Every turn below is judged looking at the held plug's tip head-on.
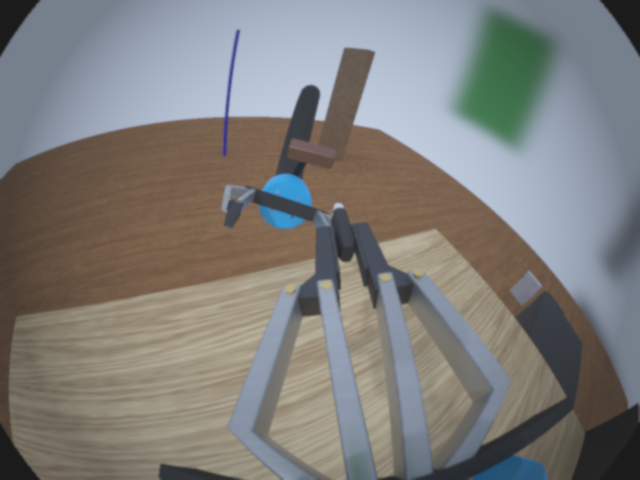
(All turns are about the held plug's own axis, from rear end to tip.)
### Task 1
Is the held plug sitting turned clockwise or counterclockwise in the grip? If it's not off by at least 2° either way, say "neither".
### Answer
Counterclockwise
